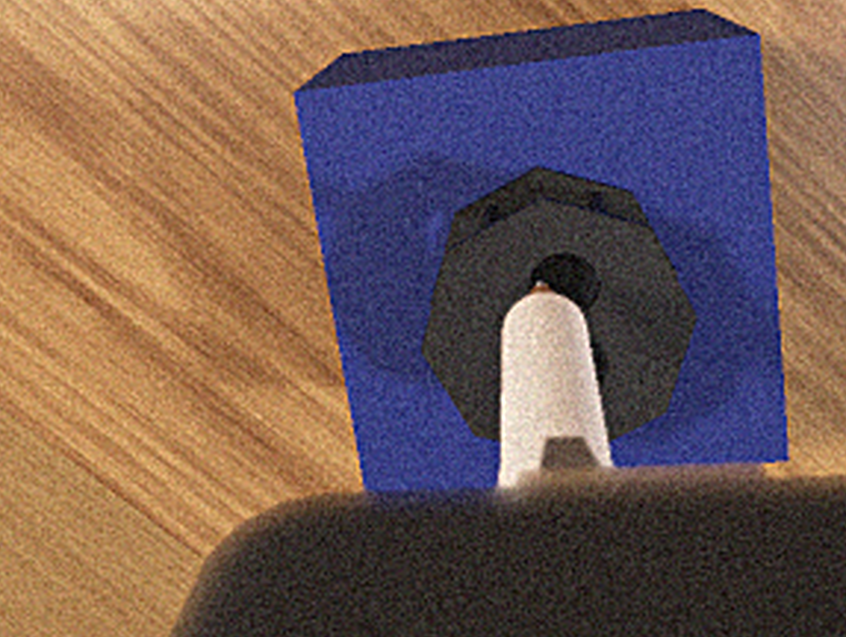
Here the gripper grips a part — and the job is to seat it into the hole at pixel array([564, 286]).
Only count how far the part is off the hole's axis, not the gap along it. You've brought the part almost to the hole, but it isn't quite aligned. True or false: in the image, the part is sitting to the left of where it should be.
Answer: True

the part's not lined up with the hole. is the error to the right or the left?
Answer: to the left

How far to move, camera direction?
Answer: 9.3 mm away from the camera.

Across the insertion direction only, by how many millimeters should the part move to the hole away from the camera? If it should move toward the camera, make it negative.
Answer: +9.3 mm

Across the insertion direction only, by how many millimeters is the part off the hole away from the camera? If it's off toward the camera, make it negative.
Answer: -9.3 mm
